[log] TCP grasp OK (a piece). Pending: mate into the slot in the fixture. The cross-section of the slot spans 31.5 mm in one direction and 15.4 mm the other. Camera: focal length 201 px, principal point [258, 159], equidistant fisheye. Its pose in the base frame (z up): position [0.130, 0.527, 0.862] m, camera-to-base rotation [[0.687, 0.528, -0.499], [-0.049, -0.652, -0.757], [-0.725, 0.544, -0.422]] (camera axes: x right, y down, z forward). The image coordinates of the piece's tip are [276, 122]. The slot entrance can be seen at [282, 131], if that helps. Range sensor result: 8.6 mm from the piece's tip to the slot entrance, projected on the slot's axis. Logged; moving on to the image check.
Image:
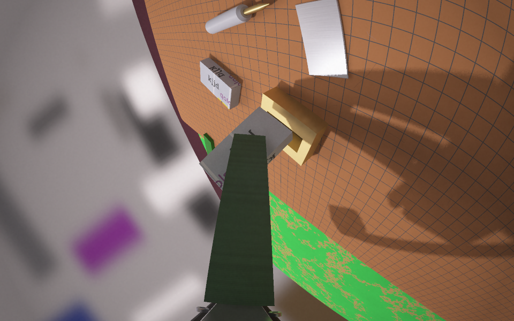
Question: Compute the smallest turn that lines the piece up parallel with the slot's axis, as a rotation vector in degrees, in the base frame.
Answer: [-19, 3, 0]

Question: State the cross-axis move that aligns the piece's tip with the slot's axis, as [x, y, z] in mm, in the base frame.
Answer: [-2.0, -13.9, 0.0]

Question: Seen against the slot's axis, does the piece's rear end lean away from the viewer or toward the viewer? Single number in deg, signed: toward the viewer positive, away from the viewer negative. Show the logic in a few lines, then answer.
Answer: If it were straight, the piece would be seen about 55° from end-on
It's seen about 72° from end-on
Its rear end leans 72 - 55 = 17° away from the viewer, so its tip points toward the viewer
=> -17

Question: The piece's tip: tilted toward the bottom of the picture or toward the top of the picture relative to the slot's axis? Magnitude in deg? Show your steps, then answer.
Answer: Tip at [276, 122]
30 mm back along its center line: [240, 157]
If it were straight, that would be at [237, 148]
The difference has a component of 8.5 px toward the bottom of the picture
At about 1.8 px/mm, that's 8.5 / 1.8 = 4.7 mm
Its rear end leans asin(4.7 / 30) = 9° that way, so its tip points toward the top of the picture
=> up, 9 degrees

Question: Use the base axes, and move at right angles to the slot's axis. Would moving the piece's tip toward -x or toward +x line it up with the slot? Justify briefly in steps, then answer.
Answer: Move toward the bottom of the picture ≈ 7.0 mm, along [0.79, -0.61, 0.00]
Move away from the viewer ≈ 12.2 mm, along [-0.61, -0.79, 0.00]
x: 7.0 × 0.79 + 12.2 × -0.61 = -1.9 mm
=> -x

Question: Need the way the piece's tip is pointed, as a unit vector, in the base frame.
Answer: [0.05, 0.33, -0.94]

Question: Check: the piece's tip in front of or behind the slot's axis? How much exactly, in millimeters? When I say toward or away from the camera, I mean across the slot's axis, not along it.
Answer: in front, 12.2 mm

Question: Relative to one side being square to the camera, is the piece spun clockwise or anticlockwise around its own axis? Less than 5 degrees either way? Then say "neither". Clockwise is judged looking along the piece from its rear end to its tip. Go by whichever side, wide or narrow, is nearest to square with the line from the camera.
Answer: anticlockwise
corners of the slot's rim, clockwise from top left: [267, 110], [302, 138], [296, 152], [264, 125]
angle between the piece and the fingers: 47 degrees
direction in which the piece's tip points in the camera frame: [0.71, -0.70, 0.12]
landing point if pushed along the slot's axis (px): [285, 116]
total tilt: 19 degrees
